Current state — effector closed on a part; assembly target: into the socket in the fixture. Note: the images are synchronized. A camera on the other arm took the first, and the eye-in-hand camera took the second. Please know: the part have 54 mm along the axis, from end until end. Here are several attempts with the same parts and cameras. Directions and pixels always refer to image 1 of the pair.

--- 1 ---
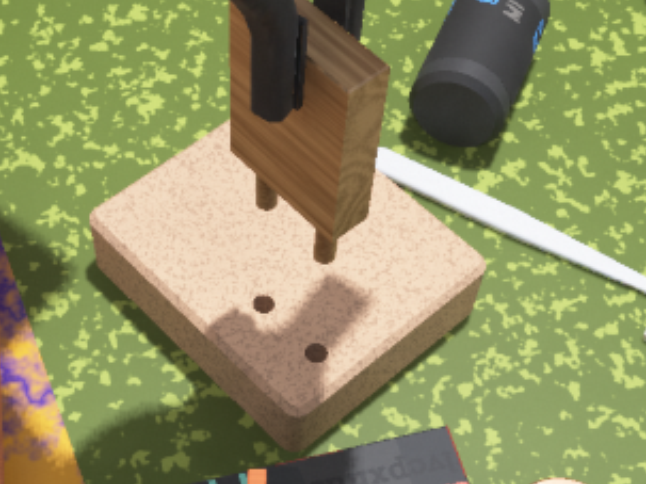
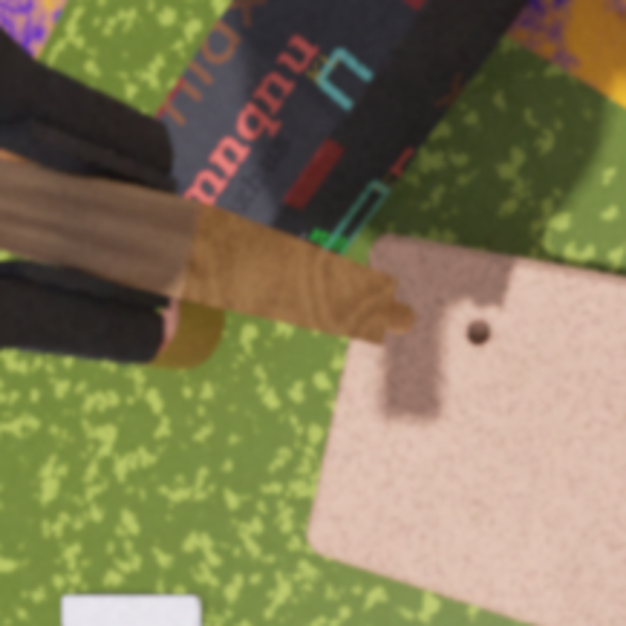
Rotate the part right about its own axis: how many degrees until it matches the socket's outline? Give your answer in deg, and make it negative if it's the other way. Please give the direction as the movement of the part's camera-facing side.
1
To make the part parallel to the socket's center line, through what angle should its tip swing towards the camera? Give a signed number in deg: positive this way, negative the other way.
0
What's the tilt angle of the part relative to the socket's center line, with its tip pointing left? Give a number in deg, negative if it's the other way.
0
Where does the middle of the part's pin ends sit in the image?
(295, 229)
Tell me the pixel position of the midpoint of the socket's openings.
(289, 328)
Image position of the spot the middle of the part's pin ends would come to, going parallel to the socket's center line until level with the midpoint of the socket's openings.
(289, 318)

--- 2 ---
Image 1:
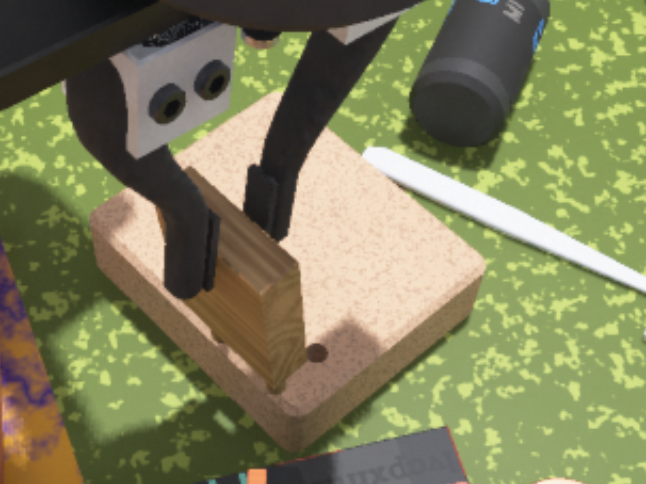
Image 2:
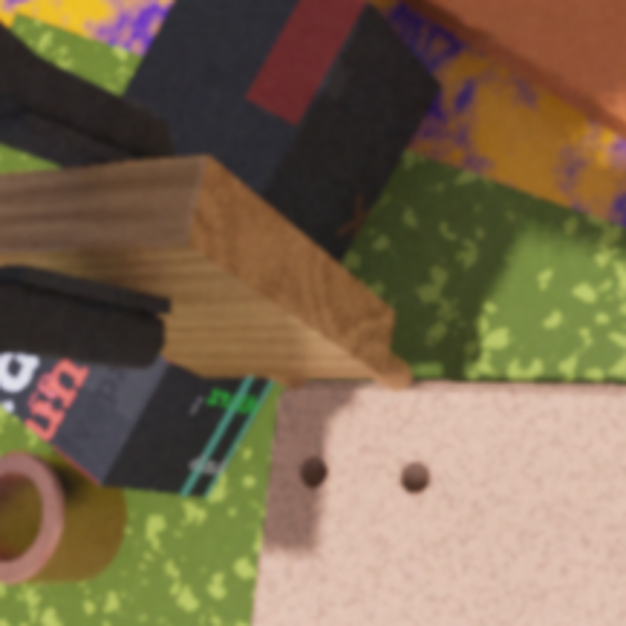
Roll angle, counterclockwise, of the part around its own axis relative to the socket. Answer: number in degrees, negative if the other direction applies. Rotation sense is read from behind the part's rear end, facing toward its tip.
0
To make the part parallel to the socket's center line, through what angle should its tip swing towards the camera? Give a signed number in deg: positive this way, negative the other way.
5
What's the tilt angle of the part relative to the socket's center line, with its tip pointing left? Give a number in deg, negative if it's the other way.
-5
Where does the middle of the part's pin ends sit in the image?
(248, 360)
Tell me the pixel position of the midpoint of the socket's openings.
(289, 328)
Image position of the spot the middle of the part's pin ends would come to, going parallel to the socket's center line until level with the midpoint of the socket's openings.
(248, 370)

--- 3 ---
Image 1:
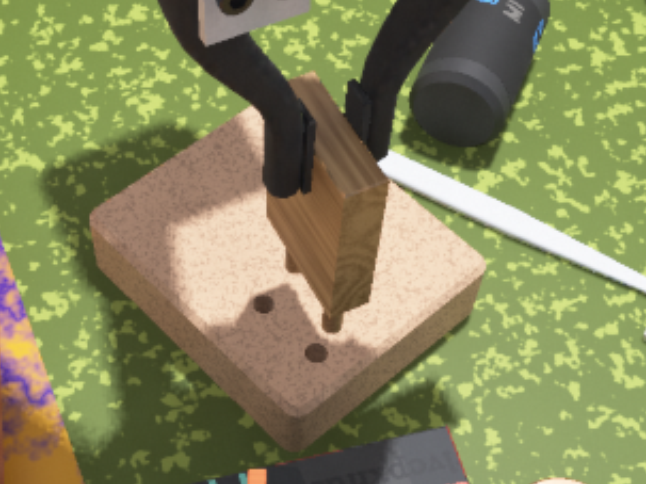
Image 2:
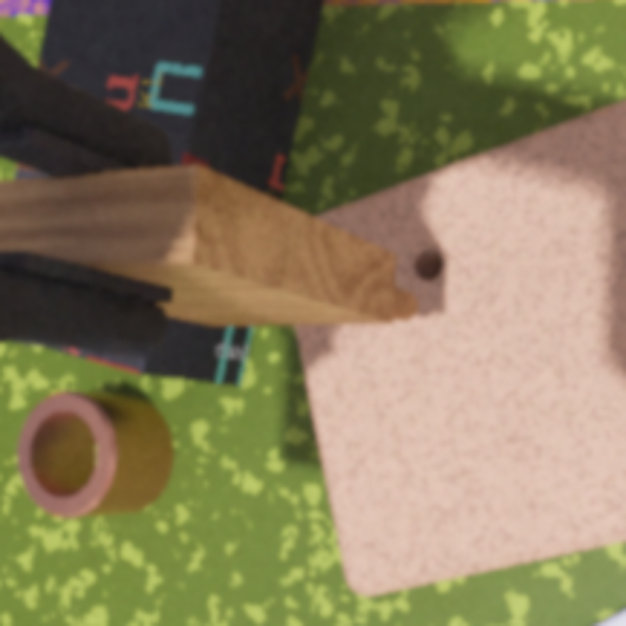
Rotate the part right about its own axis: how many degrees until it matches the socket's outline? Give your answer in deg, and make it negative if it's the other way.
16
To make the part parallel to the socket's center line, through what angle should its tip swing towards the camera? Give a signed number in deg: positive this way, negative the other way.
0
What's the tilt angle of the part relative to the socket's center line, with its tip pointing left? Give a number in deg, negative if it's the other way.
0
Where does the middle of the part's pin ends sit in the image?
(313, 296)
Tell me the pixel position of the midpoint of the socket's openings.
(289, 328)
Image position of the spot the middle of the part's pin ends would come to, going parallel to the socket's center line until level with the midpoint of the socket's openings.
(310, 317)

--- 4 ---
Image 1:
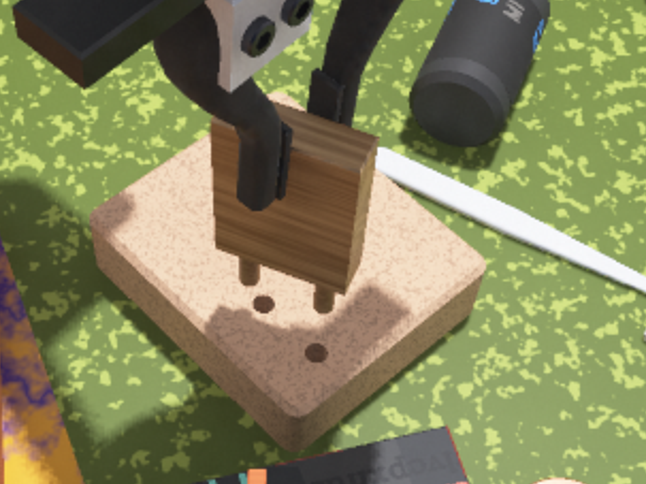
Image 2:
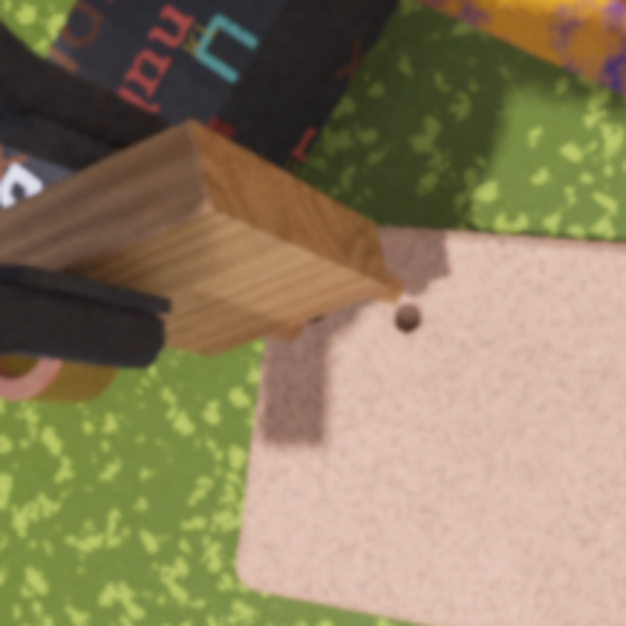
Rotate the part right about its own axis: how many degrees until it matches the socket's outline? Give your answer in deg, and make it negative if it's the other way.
-24
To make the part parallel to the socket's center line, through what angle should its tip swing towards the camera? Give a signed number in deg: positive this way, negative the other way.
1
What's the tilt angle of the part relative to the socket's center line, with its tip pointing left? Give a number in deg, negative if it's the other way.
0
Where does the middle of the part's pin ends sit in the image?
(286, 293)
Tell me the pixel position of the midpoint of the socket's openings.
(289, 328)
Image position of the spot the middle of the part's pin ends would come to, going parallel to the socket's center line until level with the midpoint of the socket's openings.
(284, 319)

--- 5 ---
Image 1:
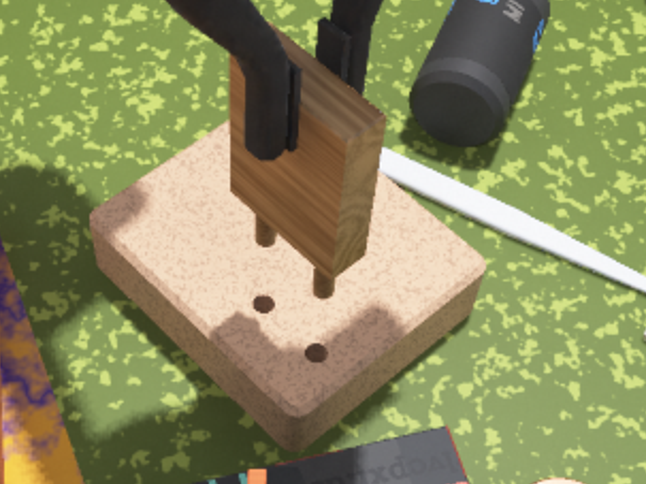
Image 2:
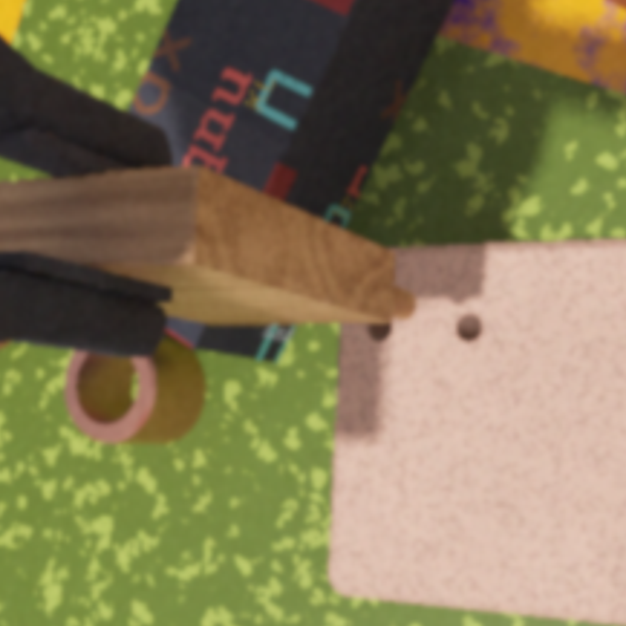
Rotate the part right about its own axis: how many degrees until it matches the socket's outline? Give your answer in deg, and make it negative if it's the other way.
0
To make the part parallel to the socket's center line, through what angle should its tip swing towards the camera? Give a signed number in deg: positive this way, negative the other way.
0
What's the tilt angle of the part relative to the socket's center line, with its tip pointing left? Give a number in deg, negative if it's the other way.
0
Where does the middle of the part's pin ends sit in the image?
(293, 265)
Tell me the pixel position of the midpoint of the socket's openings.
(289, 328)
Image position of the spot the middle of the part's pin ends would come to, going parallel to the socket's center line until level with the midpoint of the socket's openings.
(289, 328)

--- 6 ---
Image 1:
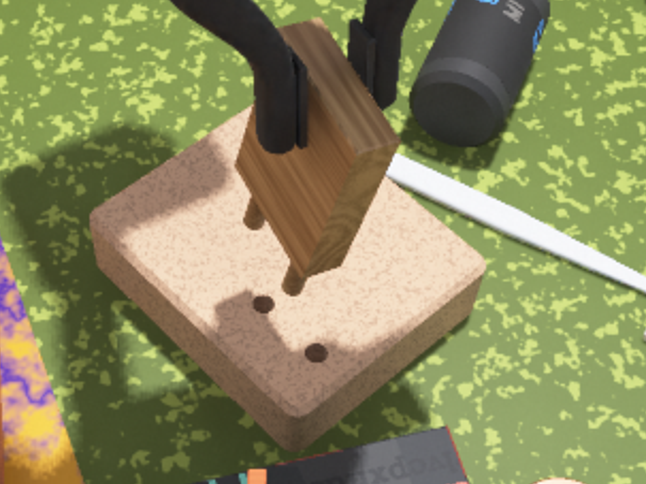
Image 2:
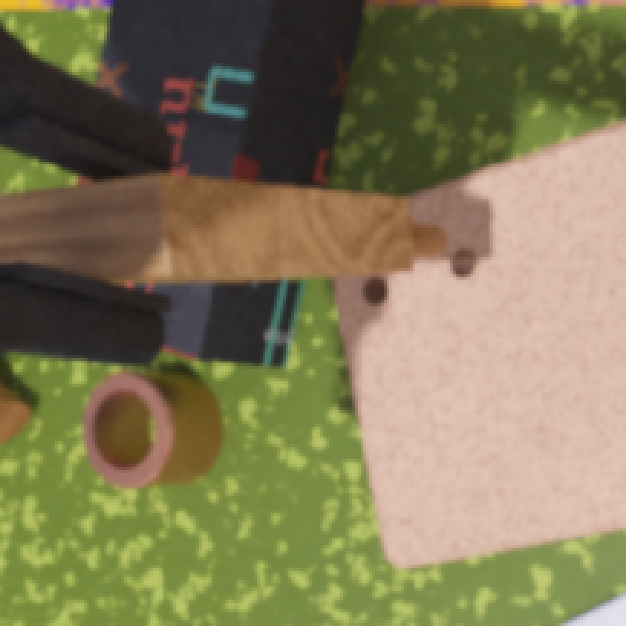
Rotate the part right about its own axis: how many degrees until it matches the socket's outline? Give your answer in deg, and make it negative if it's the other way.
14
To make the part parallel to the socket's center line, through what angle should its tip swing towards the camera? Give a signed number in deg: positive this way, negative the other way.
1
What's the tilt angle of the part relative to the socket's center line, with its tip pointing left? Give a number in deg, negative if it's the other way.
11
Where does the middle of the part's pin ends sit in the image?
(271, 255)
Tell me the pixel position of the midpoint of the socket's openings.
(289, 328)
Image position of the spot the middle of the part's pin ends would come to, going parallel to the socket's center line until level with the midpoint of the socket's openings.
(269, 310)
